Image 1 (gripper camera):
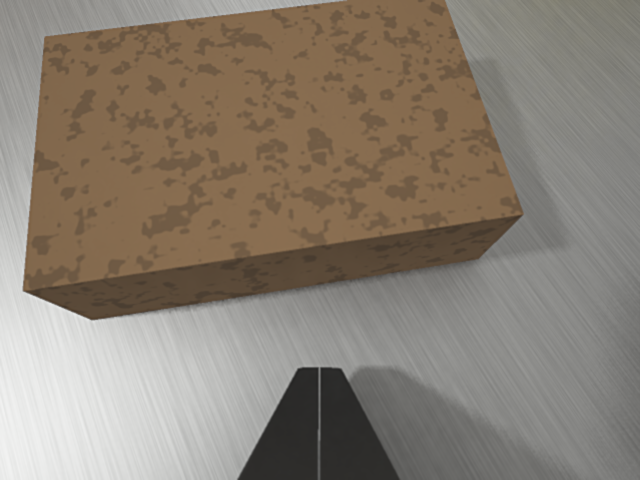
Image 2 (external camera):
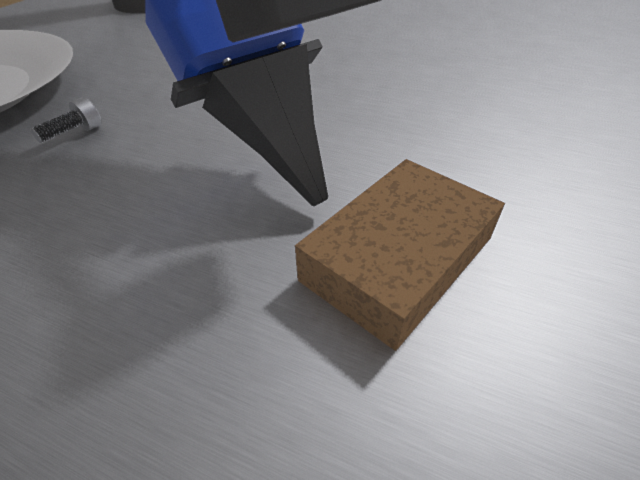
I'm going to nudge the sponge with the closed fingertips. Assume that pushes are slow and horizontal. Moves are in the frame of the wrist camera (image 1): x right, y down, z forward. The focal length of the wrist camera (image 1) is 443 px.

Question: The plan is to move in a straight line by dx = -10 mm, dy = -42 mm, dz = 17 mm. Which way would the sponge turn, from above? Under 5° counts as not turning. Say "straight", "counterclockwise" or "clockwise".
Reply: straight

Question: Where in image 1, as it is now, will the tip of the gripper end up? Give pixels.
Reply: (277, 178)
